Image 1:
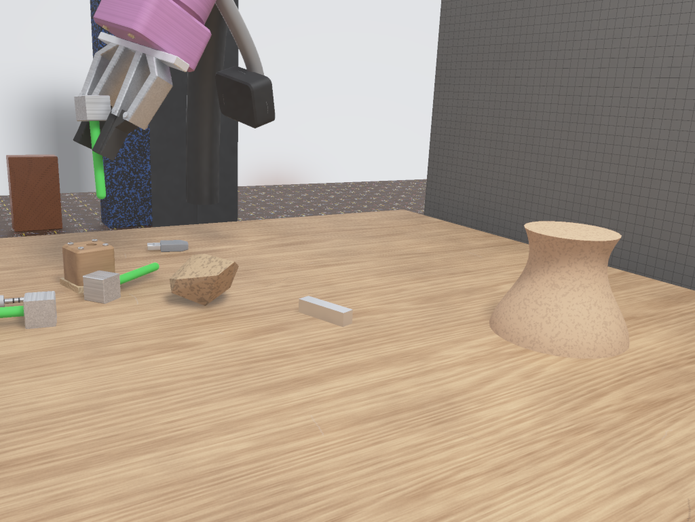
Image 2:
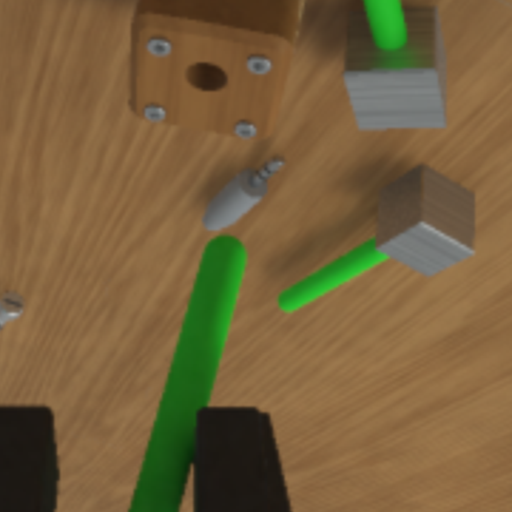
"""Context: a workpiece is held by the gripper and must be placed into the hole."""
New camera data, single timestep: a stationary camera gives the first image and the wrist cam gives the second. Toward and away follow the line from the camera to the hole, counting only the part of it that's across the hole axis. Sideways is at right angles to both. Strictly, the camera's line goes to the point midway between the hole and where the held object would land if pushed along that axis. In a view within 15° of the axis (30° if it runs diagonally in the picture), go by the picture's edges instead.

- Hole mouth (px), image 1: (91, 244)
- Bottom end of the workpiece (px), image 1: (101, 199)
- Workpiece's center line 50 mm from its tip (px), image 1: (95, 131)
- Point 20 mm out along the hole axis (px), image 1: (90, 219)
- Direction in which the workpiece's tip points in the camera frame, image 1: [0.01, 0.98, 0.21]
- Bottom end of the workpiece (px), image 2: (229, 238)
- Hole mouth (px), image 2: (206, 77)
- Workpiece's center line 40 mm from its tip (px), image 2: (162, 481)
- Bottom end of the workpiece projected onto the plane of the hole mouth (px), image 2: (259, 66)
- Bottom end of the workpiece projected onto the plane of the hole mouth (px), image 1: (104, 245)
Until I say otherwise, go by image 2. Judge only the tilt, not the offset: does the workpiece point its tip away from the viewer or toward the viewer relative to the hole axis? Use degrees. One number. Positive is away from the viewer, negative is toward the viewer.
0
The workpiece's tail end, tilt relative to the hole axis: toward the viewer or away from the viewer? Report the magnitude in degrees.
0°
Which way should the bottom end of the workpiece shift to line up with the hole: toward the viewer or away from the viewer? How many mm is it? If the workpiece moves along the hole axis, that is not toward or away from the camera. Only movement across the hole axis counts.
Away, 5.7 mm
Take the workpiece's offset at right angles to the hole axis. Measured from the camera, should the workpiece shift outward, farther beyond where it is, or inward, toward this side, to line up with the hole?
Outward
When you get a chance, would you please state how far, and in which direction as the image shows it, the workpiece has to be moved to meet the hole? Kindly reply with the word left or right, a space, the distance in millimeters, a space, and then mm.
left 8.8 mm
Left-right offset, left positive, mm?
-8.8 mm
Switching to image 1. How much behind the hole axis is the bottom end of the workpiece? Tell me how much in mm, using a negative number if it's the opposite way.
-5.6
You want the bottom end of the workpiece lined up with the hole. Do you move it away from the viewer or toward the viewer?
Away
